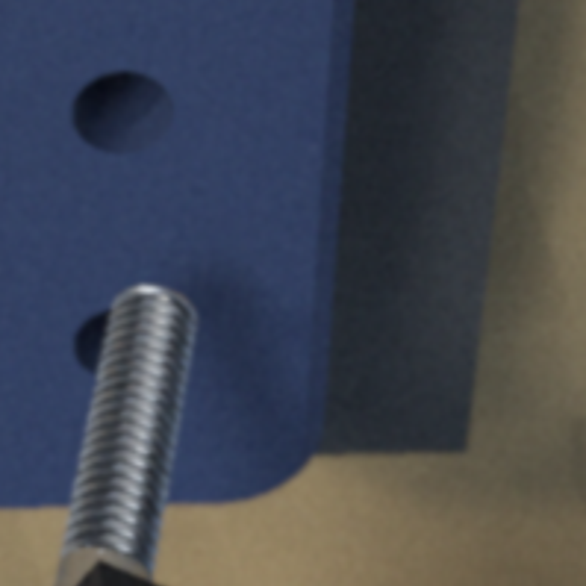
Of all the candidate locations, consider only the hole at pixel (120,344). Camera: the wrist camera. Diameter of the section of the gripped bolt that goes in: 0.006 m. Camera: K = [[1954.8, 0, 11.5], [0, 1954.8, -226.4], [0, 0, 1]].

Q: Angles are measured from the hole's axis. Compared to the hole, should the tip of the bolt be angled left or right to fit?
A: Left.

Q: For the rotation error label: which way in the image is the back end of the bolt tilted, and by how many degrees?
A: Left, 14°

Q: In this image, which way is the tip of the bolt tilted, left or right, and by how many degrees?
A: Right, 14 degrees

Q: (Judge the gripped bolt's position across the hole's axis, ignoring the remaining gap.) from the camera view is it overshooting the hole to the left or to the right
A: to the right

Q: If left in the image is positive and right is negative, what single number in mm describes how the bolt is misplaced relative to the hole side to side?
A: -2.7 mm

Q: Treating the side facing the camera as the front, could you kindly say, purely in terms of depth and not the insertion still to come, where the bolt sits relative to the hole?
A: In front of it

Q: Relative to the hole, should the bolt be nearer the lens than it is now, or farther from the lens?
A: Farther

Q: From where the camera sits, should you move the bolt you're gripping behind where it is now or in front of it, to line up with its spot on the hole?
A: Behind

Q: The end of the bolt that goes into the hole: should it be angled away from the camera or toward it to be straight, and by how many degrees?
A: Away from the camera, 11°

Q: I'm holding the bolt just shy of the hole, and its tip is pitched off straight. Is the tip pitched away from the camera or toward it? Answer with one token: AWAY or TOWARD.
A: TOWARD
